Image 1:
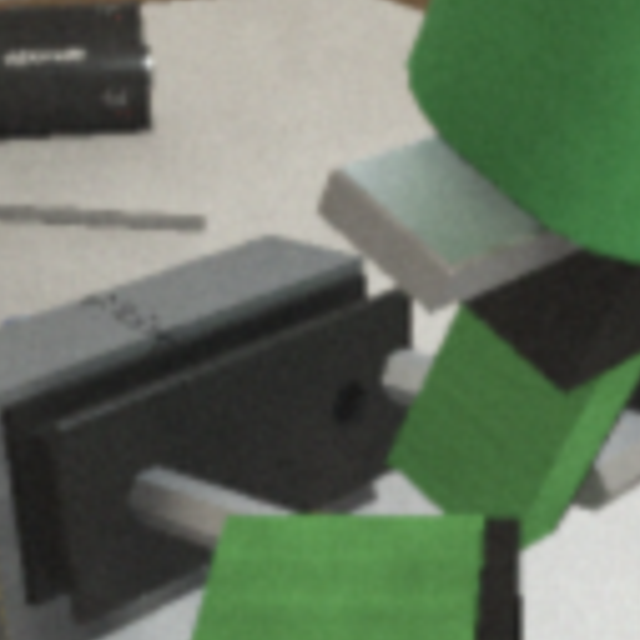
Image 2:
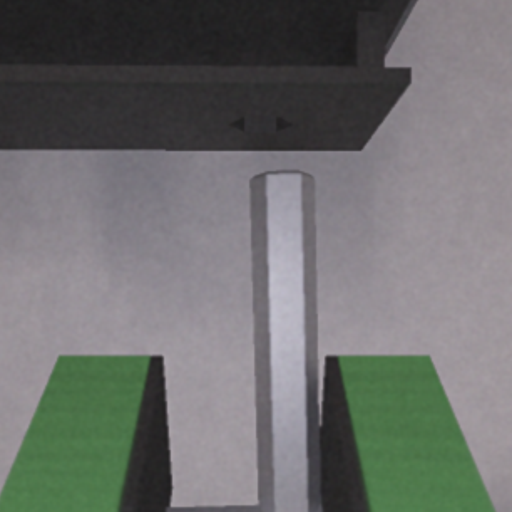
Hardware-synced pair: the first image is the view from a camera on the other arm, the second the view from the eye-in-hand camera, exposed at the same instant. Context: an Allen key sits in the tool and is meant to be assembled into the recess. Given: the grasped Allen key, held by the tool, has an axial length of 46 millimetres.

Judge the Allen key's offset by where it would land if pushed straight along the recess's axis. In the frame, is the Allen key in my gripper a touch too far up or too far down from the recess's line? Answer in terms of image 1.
up

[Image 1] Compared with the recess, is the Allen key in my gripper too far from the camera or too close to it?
It's too close to the camera.

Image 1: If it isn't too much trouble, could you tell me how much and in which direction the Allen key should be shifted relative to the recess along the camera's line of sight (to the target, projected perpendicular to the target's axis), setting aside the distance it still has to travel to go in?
0.9 mm away from the camera

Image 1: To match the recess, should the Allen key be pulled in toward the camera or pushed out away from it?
Pushed out

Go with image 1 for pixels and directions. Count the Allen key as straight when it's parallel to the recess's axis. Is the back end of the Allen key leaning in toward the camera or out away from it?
away

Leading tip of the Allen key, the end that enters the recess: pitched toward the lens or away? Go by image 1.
Toward the lens

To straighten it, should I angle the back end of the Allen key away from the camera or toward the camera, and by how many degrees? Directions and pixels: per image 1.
Toward the camera, 2 degrees
